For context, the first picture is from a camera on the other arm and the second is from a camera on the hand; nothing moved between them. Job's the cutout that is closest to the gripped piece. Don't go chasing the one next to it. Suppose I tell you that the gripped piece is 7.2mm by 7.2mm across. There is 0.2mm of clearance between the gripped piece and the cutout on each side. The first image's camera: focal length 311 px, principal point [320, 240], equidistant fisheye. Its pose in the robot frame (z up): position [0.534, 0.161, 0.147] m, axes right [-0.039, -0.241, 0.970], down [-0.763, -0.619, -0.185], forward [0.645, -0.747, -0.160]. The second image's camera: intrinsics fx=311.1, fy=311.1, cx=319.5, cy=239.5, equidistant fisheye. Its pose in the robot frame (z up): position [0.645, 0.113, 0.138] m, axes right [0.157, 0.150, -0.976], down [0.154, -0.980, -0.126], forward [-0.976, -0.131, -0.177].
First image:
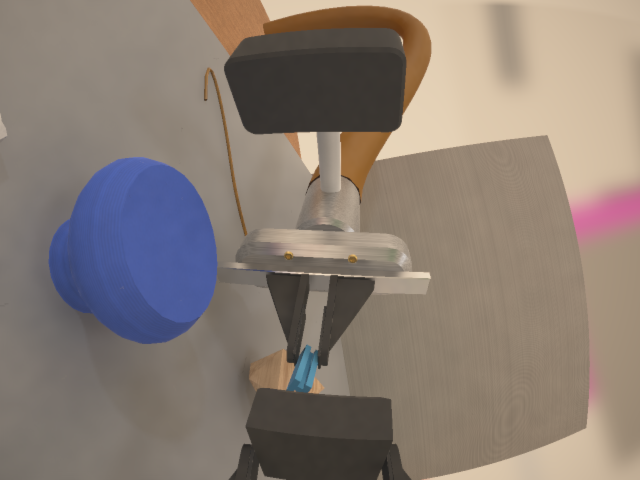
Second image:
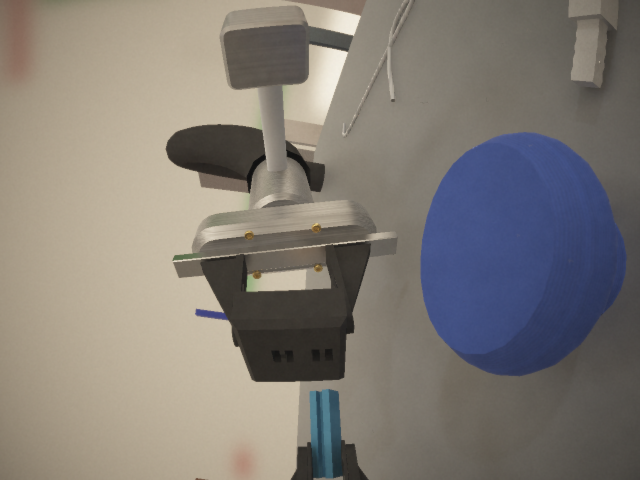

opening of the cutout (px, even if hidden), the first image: [291, 416]
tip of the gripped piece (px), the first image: [298, 389]
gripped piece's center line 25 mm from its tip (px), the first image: [308, 358]
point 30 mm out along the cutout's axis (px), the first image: [304, 354]
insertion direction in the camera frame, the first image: [-0.11, 0.43, -0.89]
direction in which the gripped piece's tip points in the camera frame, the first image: [-0.11, 0.12, -0.99]
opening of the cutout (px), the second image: [322, 355]
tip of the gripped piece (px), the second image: [324, 391]
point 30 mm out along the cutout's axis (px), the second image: [326, 433]
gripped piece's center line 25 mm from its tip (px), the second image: [327, 464]
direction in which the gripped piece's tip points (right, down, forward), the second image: [-0.04, -0.79, 0.61]
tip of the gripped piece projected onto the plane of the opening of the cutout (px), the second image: [322, 358]
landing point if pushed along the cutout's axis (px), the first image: [292, 420]

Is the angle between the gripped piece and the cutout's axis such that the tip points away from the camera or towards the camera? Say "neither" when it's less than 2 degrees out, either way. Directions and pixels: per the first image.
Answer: towards

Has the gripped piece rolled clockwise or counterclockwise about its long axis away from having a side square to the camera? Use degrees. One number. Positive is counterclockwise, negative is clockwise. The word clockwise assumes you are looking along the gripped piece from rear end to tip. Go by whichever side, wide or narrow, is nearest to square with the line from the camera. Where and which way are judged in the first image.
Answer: 15

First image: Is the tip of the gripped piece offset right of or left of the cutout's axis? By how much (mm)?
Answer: 0 mm

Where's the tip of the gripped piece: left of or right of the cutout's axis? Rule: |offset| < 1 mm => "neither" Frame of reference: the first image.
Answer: neither

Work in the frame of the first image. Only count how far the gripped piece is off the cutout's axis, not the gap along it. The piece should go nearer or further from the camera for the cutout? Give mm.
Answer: Nearer, 2 mm.

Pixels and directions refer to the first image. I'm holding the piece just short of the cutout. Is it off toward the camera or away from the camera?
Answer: It's off away from the camera.

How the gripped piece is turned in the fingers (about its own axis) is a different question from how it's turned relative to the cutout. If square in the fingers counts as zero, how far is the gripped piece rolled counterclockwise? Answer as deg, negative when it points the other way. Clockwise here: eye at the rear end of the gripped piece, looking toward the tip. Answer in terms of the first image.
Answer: 29

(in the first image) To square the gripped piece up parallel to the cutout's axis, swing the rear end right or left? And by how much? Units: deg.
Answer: left, 3 degrees

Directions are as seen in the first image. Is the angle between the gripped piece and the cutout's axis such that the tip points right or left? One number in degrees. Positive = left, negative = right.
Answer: 3

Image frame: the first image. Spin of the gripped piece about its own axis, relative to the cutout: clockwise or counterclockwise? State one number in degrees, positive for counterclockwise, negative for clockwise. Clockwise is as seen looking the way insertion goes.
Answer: 29
